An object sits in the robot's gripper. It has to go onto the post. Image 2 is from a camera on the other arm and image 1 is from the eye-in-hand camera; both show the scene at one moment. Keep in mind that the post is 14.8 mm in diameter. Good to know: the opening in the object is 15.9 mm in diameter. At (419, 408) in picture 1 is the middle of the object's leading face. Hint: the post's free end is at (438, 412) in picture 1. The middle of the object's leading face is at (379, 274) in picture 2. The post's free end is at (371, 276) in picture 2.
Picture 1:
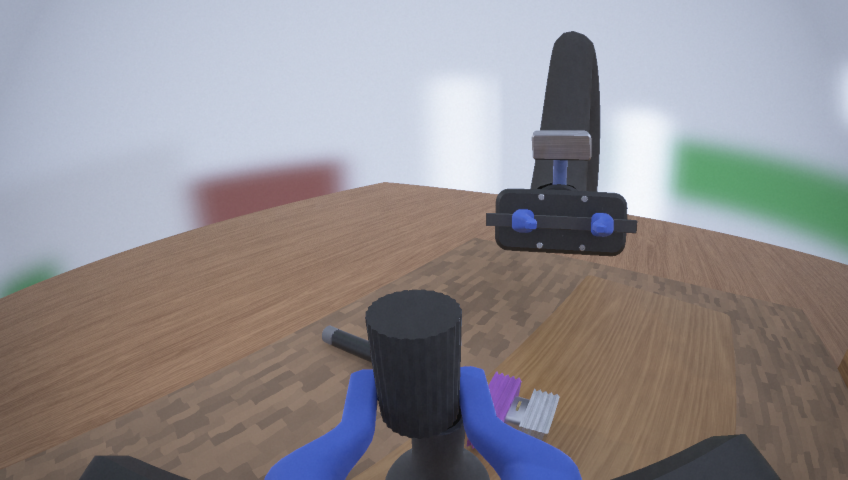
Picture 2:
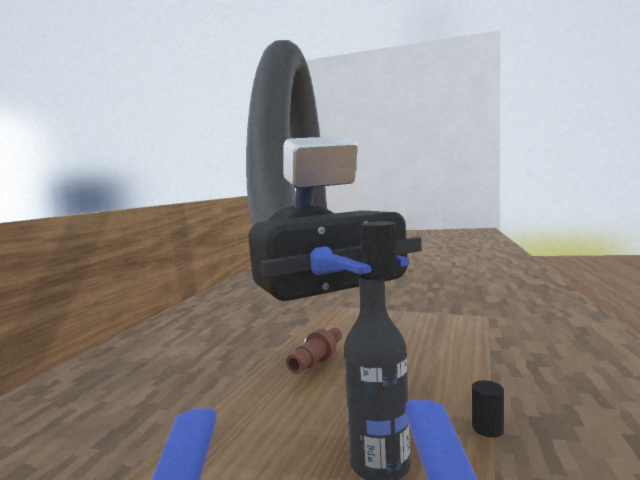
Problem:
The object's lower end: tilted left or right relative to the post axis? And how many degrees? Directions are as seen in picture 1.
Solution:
1° right
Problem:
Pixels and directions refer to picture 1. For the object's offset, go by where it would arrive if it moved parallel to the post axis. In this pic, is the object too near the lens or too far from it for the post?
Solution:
Too far
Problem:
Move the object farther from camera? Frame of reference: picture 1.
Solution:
No
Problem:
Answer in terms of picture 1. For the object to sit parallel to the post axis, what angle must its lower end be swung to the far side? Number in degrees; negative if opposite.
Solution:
0
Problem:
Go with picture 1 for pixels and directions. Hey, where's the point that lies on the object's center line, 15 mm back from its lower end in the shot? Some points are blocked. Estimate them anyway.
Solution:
(416, 365)
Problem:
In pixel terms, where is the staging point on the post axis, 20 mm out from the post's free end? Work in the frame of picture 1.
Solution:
(438, 354)
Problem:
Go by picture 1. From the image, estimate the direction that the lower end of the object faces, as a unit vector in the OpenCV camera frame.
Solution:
[0.04, 0.95, 0.32]
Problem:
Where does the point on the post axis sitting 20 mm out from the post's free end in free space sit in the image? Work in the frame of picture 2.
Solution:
(369, 242)
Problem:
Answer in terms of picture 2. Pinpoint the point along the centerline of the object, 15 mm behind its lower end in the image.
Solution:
(378, 249)
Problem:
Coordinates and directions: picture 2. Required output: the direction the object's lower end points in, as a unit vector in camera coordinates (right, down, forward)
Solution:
[0.05, 0.99, 0.15]
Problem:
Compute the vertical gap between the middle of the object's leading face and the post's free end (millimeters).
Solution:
0.7
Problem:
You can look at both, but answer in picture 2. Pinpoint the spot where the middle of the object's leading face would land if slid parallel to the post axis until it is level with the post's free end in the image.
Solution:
(379, 275)
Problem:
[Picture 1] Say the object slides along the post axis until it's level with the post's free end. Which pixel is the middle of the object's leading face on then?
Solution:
(419, 410)
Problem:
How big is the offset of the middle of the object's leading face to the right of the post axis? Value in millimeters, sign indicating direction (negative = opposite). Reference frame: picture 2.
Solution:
4.6
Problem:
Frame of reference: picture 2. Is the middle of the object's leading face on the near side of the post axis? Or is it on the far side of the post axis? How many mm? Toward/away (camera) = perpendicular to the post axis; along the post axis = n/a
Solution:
1.5 mm to the far side
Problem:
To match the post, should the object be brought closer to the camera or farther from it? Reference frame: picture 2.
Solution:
Closer
